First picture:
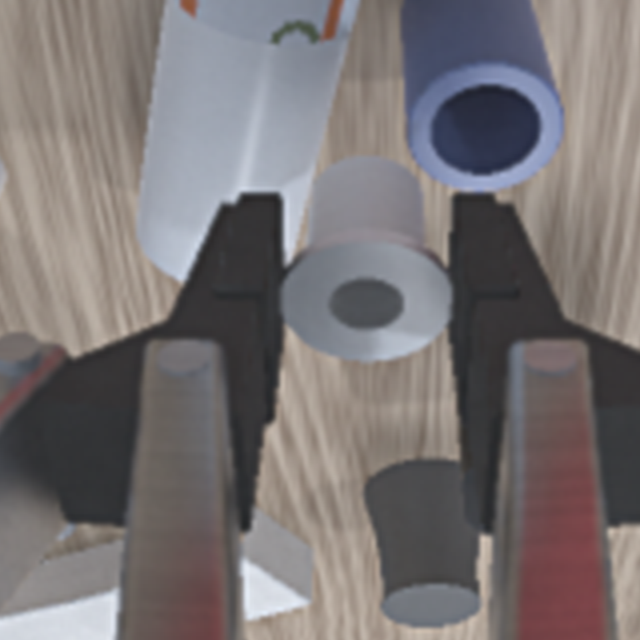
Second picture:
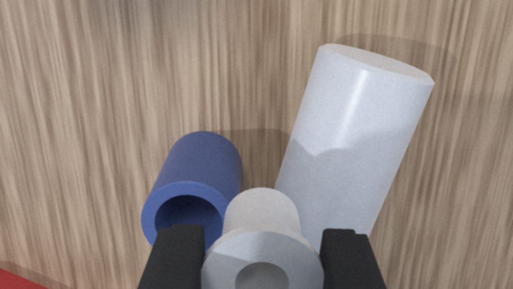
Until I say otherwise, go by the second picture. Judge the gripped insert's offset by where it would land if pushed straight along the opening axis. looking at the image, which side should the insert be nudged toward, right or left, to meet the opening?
left
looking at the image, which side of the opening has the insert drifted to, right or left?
right
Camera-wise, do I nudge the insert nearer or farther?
farther
